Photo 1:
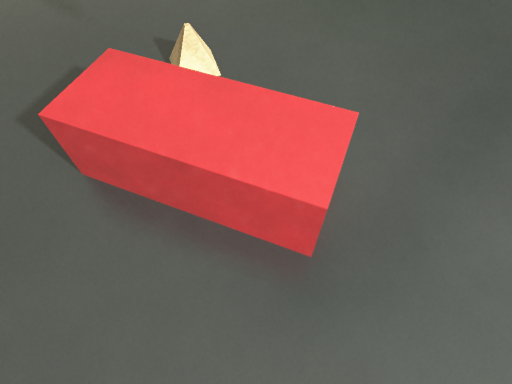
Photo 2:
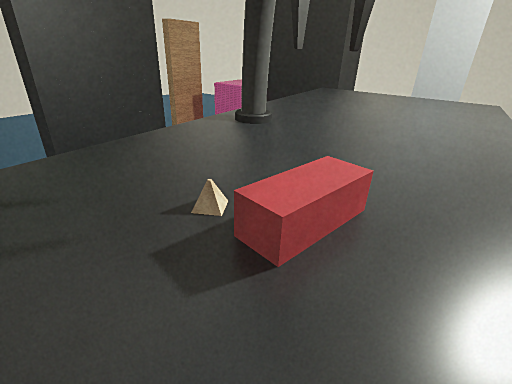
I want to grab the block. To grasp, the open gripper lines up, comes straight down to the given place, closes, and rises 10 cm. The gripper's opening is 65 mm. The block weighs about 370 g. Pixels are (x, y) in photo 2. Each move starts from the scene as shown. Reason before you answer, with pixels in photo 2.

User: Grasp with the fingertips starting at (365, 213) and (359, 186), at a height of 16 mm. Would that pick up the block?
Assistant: Way in: clear.
The fingers overlap it by 33 mm from their tips.
They meet a corner or a slope.
That's too steep for friction to hold.
Answer: No.

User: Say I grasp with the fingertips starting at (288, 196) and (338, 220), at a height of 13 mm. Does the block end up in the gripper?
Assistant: Way in: clear.
The fingers overlap it by 36 mm from their tips.
Width at the pads: 57 mm
Once gripped, the pads press on it head-on.
Weight: about 370 g
Center of mass: (307, 201), 11 mm horizontally from the middle of where it's gripped
The pads can hold that.
Answer: Yes.

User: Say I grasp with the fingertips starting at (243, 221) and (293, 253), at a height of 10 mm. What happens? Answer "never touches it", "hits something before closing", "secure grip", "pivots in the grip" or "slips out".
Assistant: Way in: clear.
The fingers overlap it by 39 mm from their tips.
Width at the pads: 57 mm
Once gripped, the pads press on it head-on.
Weight: about 370 g
Center of mass: (307, 201), 59 mm horizontally from the middle of where it's gripped
The pads can hold that.
Answer: secure grip
